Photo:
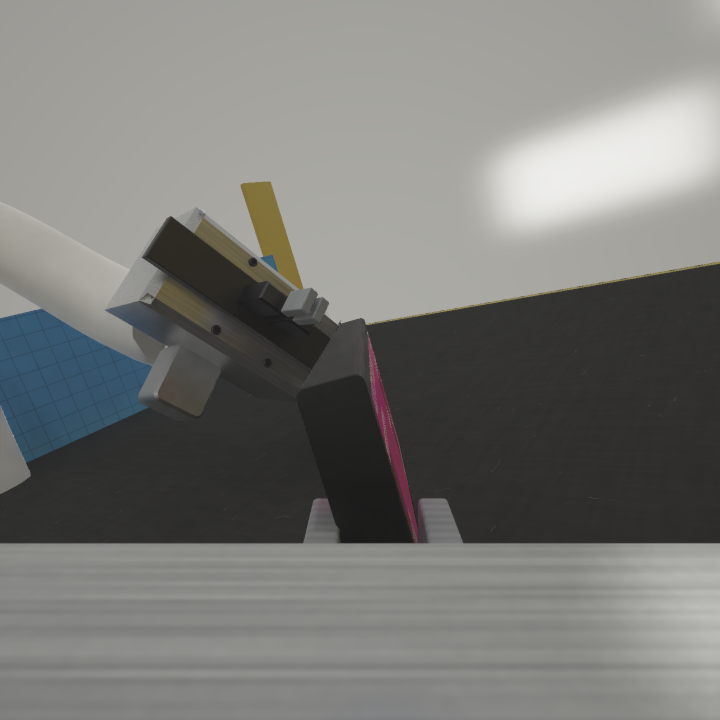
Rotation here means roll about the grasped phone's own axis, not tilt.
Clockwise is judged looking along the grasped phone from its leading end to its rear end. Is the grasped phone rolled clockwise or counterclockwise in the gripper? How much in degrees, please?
Clockwise, 15.8°
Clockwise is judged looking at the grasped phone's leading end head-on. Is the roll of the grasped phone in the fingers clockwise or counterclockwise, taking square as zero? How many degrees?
Clockwise, 15.8°
